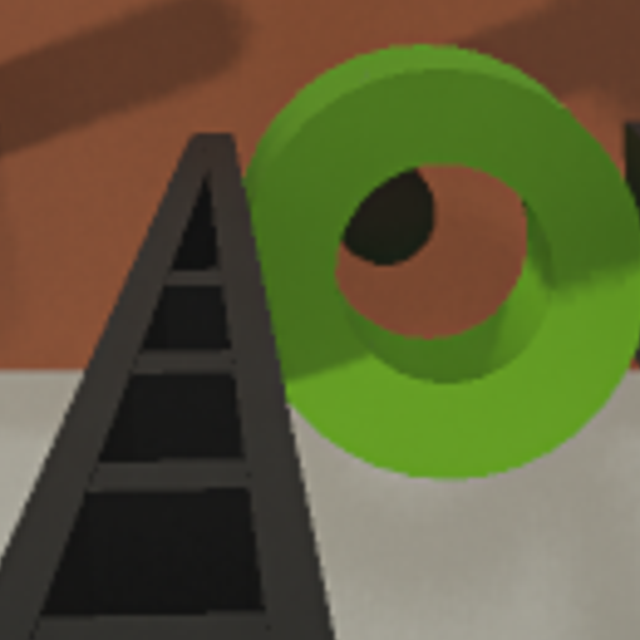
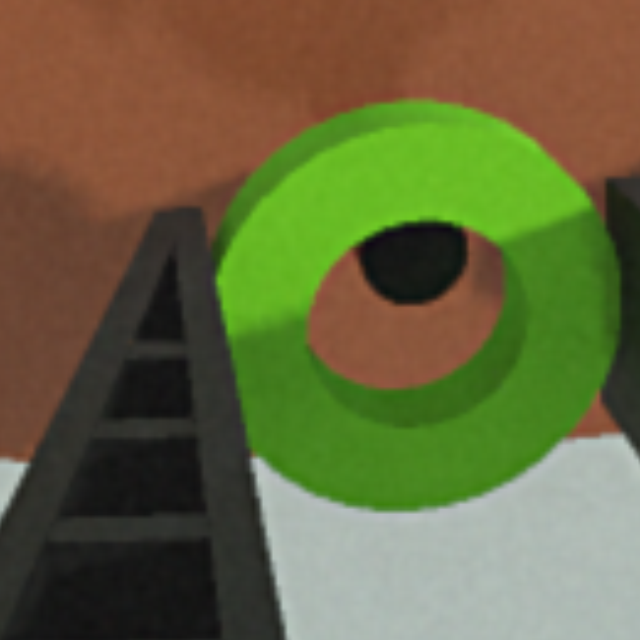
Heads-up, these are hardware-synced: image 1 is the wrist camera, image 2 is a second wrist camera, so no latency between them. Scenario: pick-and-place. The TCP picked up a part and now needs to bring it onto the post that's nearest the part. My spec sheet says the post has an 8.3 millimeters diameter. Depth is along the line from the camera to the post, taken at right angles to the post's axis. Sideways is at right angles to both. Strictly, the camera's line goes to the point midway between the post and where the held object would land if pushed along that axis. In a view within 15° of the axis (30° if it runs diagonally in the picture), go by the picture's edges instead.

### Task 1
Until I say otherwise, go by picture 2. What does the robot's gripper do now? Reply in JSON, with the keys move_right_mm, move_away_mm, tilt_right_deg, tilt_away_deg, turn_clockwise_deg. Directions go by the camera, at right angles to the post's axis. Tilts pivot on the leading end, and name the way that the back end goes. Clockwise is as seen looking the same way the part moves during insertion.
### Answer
{"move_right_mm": 2.1, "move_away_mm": 0.5, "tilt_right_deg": 0, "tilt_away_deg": 0, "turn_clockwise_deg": 0}
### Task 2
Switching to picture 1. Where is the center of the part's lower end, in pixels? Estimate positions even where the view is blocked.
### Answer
(425, 235)
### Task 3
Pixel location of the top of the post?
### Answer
(384, 212)
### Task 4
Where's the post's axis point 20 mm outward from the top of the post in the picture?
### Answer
(430, 317)
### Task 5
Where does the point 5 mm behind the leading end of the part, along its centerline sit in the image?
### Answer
(438, 261)
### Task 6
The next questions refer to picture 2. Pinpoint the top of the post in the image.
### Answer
(414, 254)
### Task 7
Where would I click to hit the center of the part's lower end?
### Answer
(401, 291)
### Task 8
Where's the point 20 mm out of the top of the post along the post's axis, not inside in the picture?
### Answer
(467, 347)
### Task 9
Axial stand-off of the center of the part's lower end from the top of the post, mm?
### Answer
6.7 mm
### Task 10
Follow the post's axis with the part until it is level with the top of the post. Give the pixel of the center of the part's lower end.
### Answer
(387, 263)
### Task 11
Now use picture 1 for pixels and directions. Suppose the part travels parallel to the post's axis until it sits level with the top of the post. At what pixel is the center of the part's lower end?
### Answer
(410, 205)
